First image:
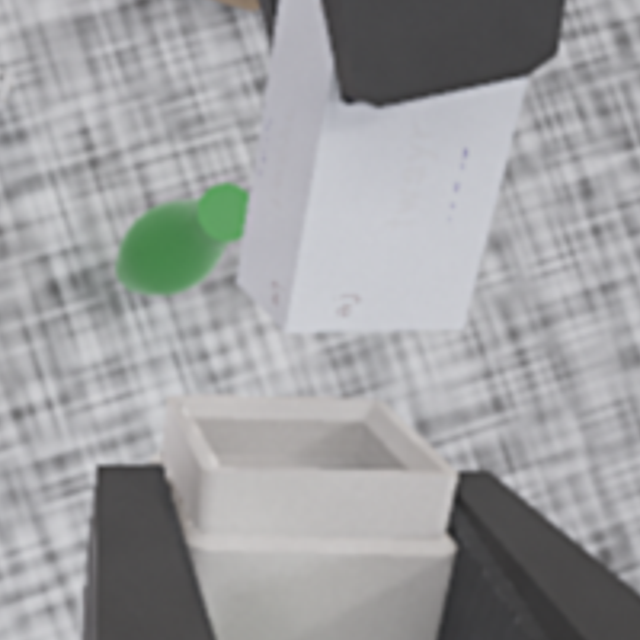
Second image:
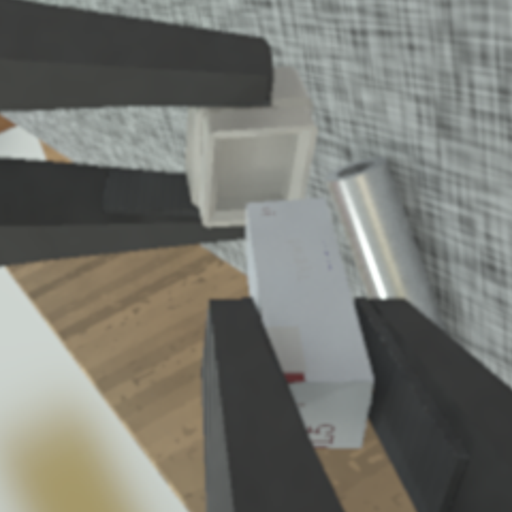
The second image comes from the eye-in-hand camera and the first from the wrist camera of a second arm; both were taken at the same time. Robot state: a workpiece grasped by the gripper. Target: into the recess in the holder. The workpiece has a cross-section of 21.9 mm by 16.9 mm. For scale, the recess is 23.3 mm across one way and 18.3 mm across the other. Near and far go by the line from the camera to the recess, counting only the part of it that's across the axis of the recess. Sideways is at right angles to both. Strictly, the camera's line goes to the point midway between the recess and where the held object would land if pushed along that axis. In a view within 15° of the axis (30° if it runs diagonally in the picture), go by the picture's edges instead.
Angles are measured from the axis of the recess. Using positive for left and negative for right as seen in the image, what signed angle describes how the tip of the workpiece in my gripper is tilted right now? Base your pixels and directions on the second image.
-5.1°
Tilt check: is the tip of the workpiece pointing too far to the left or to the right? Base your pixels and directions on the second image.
right
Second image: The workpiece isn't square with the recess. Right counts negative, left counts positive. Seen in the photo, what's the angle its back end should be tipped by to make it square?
-5.1°
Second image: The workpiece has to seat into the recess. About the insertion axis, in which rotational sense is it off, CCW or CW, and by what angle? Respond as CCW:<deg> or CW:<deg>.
CCW:5.7
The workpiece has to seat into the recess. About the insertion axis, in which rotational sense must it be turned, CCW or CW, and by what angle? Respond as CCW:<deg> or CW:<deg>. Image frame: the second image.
CW:5.7
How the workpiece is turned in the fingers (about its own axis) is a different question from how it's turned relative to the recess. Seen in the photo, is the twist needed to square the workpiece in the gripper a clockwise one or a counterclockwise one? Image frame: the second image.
It's a clockwise twist.
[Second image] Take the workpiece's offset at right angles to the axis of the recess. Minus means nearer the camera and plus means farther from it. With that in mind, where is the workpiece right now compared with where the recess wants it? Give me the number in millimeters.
+5 mm
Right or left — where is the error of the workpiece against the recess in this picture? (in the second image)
Right
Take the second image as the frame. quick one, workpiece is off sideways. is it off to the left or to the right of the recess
to the right
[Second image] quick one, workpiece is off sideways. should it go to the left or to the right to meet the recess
to the left
